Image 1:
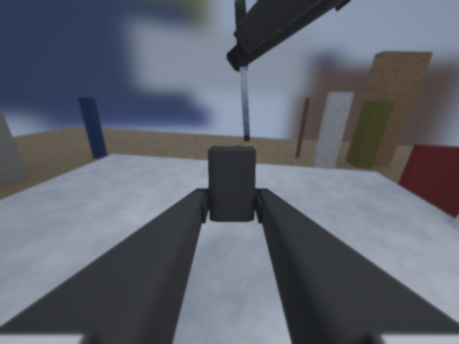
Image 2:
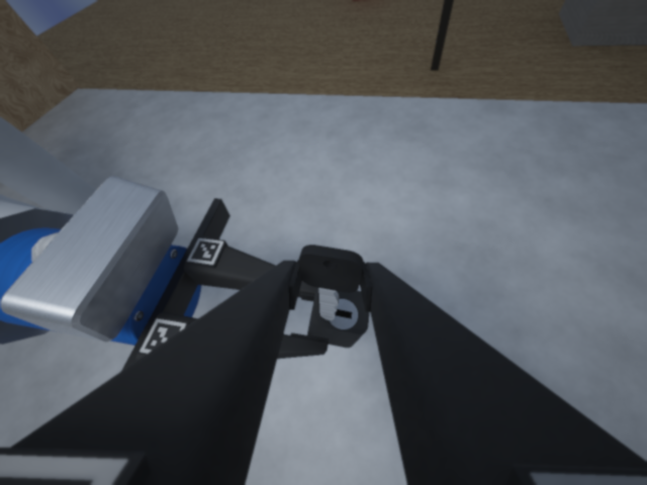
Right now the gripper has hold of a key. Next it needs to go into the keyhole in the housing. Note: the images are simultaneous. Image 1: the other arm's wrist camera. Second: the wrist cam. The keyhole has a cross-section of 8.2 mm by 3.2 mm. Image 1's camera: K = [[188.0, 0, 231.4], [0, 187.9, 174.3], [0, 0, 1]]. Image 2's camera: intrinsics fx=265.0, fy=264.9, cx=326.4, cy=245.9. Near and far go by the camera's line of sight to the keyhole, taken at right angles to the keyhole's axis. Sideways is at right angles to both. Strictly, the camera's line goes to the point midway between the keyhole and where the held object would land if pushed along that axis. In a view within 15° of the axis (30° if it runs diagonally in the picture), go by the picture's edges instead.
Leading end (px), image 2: (329, 317)
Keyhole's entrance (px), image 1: (238, 146)
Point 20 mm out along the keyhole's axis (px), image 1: (238, 100)
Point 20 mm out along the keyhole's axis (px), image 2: (351, 297)
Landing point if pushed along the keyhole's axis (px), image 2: (329, 318)
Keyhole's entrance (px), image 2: (342, 313)
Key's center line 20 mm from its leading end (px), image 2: (330, 295)
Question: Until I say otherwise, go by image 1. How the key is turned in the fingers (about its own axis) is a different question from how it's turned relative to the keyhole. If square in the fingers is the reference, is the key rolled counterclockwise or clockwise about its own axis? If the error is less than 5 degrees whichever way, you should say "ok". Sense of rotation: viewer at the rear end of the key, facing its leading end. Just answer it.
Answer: Clockwise
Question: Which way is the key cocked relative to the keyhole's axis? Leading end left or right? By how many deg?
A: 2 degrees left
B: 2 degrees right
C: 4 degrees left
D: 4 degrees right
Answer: D
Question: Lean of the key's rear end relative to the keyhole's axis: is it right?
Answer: No
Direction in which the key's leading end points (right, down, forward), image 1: [0.08, 0.95, 0.29]
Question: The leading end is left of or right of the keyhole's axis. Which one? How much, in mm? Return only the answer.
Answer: Right, 3.8 mm
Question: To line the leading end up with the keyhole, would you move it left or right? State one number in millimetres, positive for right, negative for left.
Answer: -3.8
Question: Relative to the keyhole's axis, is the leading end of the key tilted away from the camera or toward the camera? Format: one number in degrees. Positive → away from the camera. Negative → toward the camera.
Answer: 8
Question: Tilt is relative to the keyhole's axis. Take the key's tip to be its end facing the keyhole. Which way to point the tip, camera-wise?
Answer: Toward the camera.
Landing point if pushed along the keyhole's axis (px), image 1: (246, 146)
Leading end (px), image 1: (246, 141)
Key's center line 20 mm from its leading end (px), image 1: (244, 90)
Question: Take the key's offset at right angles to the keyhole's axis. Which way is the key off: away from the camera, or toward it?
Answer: toward
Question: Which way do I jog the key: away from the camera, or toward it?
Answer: away
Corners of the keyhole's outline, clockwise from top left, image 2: (334, 308), (352, 312), (351, 319), (332, 315)
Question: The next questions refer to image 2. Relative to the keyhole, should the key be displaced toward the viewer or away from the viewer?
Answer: Away from the viewer
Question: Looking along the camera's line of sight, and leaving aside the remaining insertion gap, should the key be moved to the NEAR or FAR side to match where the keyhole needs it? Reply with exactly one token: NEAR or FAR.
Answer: FAR
